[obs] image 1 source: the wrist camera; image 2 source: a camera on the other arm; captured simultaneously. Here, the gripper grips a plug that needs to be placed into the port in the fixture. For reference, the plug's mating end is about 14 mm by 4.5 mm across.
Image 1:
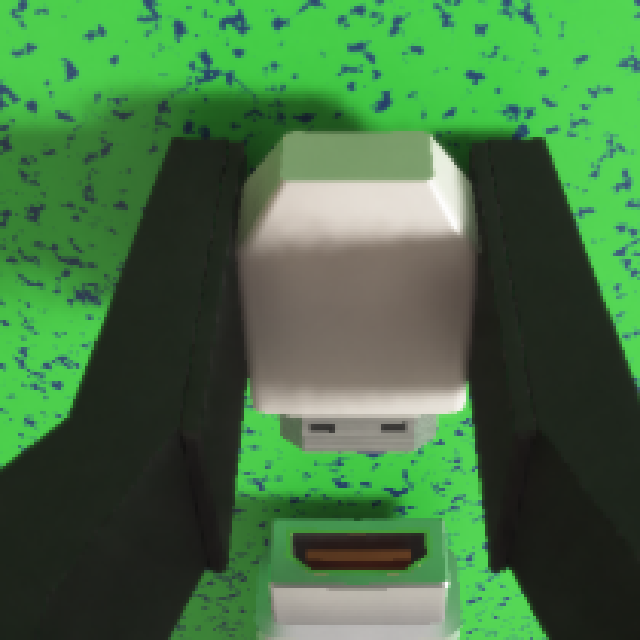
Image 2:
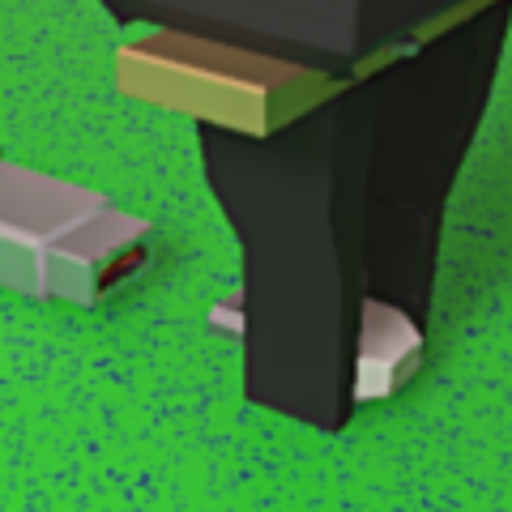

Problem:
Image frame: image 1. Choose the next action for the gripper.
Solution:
It's lined up and straight, so push it straight in.
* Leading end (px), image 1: [358, 434]
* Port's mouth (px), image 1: [358, 551]
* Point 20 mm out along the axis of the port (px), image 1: [358, 452]
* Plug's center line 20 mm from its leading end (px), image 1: [357, 291]
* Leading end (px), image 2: [230, 305]
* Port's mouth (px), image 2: [123, 266]
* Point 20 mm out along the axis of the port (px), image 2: [216, 299]
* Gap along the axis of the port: 23 mm
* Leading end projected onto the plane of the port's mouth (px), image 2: [123, 266]
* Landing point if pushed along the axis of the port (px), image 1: [358, 551]
